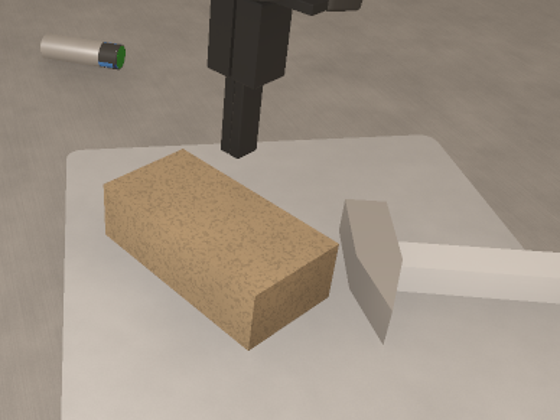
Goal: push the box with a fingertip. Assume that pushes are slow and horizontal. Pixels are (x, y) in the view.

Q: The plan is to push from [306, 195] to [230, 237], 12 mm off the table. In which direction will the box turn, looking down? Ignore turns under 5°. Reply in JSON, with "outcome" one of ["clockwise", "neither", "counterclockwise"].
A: {"outcome": "neither"}
